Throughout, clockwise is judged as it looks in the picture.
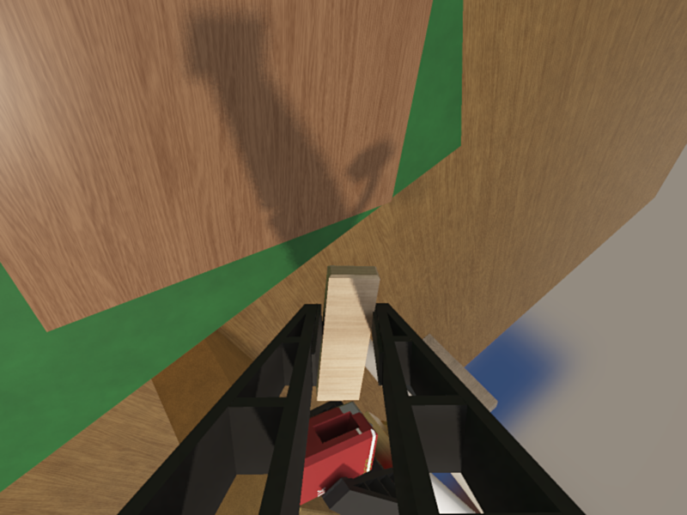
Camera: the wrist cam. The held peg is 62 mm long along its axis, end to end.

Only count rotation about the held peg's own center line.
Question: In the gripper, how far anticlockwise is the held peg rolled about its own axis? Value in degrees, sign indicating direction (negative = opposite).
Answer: 6
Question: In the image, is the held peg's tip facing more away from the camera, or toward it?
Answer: Away
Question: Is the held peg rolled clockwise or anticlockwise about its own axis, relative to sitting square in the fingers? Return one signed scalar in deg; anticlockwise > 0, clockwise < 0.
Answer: 6
